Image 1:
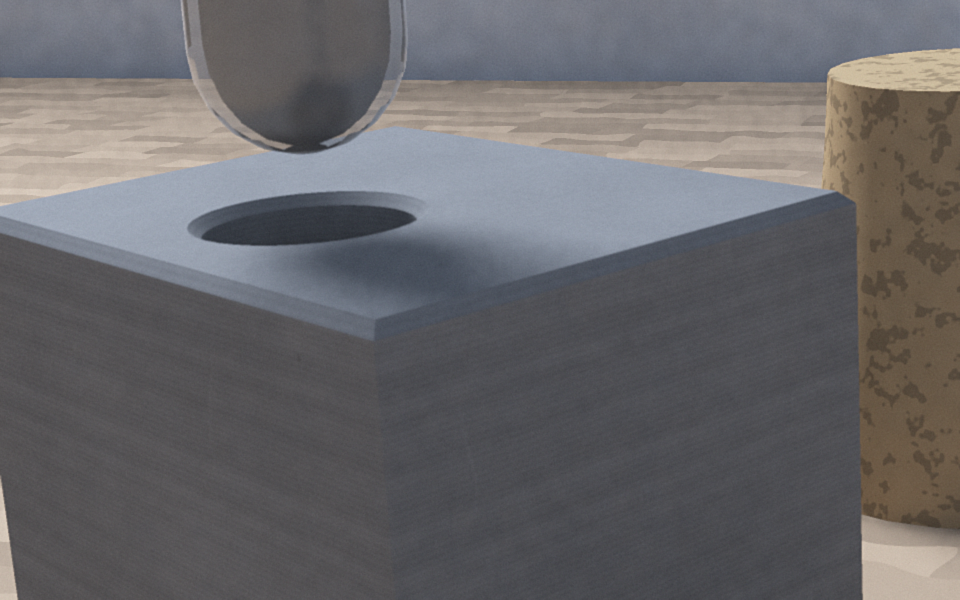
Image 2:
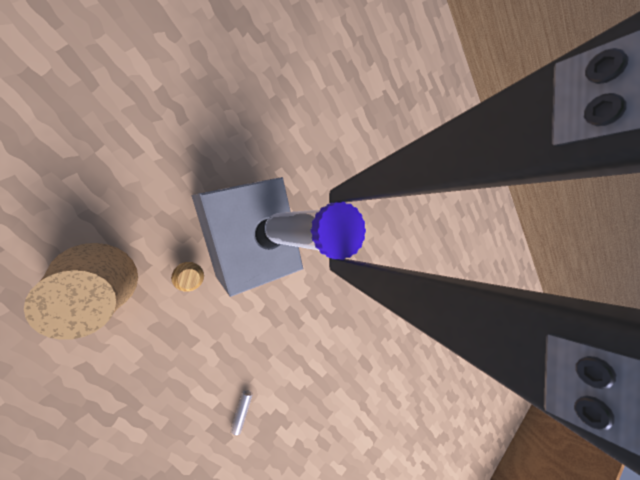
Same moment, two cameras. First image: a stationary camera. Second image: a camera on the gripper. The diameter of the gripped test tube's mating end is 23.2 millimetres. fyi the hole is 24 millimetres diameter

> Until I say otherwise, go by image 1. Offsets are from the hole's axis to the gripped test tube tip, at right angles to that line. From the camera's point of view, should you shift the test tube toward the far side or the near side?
The far side
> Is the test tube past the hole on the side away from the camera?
No
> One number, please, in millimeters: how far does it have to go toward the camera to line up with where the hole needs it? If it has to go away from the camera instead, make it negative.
-5.3 mm
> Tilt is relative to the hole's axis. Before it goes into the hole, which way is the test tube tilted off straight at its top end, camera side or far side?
Camera side
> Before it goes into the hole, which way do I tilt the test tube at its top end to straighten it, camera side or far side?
Far side
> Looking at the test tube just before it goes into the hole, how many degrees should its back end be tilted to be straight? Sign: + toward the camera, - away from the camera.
-4.1°
